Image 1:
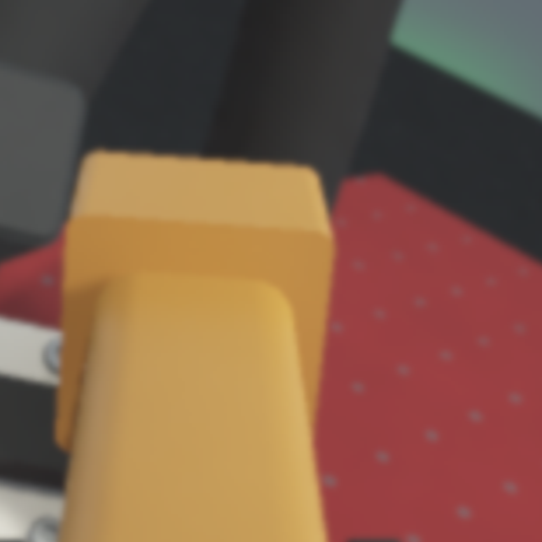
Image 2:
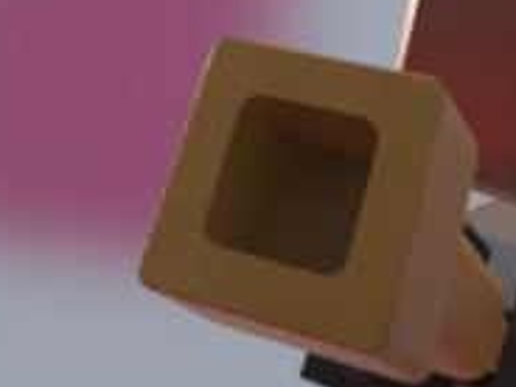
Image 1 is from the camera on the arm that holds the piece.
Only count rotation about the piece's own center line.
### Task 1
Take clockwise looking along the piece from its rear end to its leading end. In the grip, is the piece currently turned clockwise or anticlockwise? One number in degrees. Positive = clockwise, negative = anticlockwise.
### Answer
4
